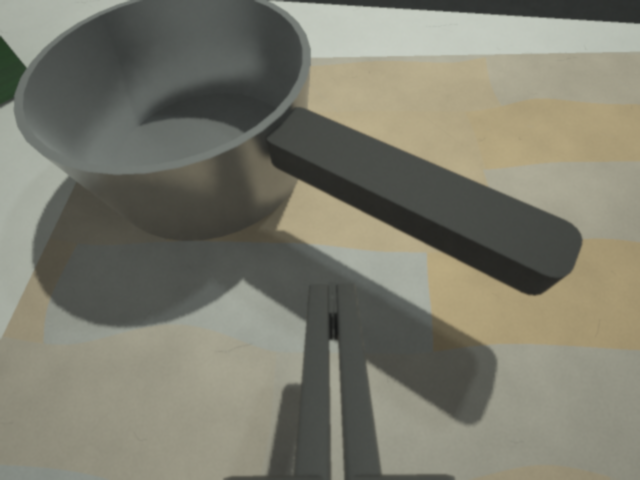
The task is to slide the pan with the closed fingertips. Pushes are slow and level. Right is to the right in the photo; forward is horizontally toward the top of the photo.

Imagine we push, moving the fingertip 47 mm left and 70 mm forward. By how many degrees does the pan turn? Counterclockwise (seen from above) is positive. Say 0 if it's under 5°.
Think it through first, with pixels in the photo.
The push goes from [332, 294] to [221, 145].
In the photo, it goes mostly up.
The center of mass is at [205, 132]. Projected to the push's height, it's at [196, 110].
The push's line passes through the center of mass.
Pushing up, through the center of mass, slides it with almost no turn.
Answer: 0
